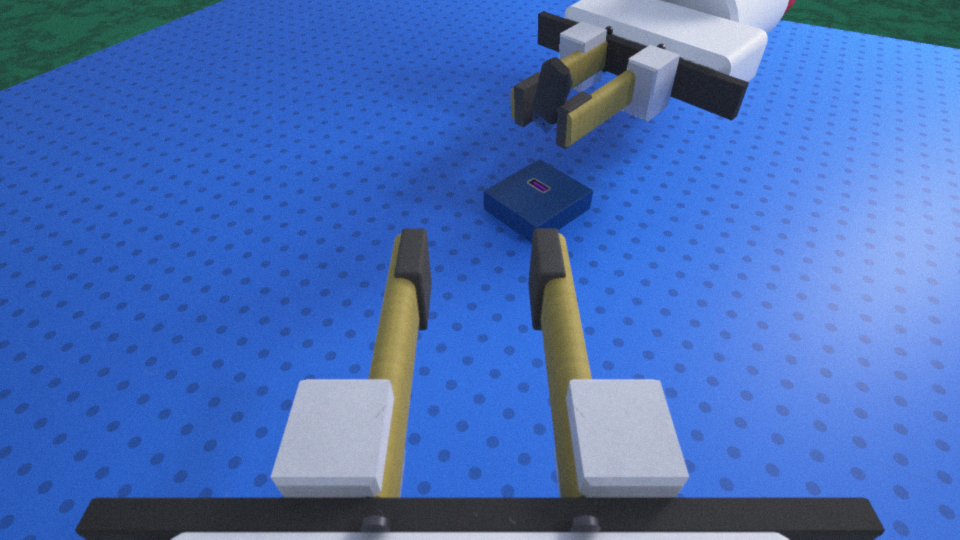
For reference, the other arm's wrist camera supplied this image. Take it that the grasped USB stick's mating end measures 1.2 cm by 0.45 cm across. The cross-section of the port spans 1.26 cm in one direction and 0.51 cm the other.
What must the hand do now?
Swing the grasped USB stick's back end 7 degrees to the left and 31 degrees away from the viewer, pivoting on its leading end. Move the grasped USB stick 0.001 m to the right and 0.001 m toward the viewer. Then push it straight in.
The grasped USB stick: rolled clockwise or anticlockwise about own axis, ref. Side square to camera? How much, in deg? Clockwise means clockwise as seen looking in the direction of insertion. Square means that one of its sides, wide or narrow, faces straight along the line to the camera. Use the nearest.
30 degrees clockwise
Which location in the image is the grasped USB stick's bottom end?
(541, 123)
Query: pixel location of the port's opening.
(538, 185)
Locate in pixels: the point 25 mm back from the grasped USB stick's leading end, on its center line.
(549, 98)
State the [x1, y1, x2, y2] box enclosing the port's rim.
[528, 178, 549, 192]
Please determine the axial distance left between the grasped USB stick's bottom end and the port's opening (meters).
0.040
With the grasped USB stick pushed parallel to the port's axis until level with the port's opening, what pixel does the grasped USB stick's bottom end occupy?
(536, 184)
